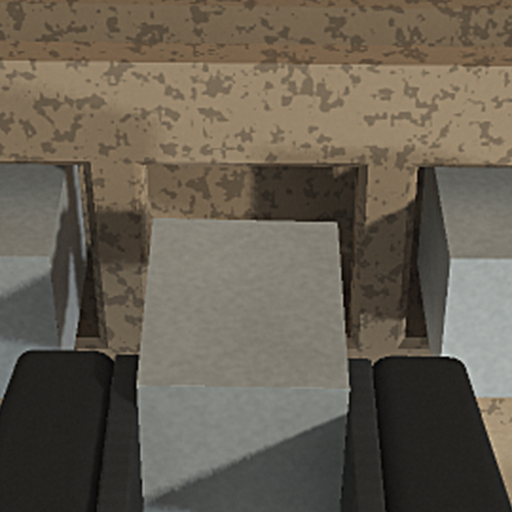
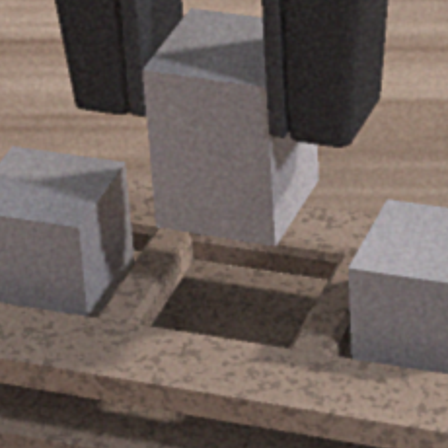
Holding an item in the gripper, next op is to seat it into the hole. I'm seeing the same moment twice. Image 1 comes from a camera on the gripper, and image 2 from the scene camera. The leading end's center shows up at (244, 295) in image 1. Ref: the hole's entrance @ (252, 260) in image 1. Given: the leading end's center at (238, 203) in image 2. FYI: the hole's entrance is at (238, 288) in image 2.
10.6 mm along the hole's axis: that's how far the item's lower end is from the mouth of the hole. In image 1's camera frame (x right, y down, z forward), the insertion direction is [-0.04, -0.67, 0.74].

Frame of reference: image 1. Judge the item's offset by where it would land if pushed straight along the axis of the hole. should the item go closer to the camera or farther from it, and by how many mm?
farther from the camera, 3.5 mm

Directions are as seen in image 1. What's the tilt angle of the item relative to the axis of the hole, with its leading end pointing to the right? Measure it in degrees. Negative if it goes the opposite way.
0

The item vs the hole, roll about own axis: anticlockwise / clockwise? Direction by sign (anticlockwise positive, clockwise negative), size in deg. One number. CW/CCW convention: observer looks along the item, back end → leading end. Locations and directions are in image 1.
-1

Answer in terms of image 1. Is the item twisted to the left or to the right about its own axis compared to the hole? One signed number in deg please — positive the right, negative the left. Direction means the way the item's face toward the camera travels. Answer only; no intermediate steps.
1
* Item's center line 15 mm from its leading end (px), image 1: (243, 401)
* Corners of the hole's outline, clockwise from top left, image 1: (142, 169), (359, 171), (351, 342), (154, 342)
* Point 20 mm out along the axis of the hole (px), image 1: (251, 389)
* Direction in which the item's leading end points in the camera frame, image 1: [-0.04, -0.68, 0.74]
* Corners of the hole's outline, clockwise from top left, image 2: (191, 235), (337, 257), (287, 344), (136, 320)
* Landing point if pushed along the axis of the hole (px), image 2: (242, 272)
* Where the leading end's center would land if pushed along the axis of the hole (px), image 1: (245, 230)
